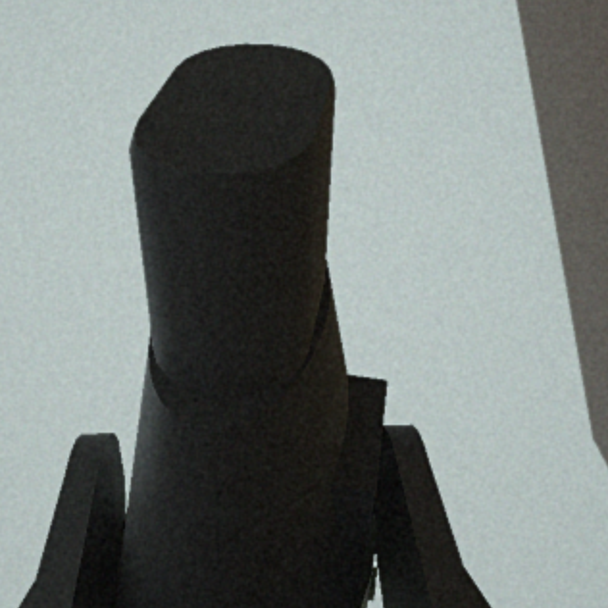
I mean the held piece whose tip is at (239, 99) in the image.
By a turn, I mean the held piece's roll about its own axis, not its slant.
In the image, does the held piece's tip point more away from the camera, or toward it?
Toward
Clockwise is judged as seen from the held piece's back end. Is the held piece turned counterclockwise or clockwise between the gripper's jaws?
Counterclockwise
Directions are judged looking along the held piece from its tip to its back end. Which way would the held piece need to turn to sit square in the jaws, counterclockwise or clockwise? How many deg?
Counterclockwise, 13 degrees
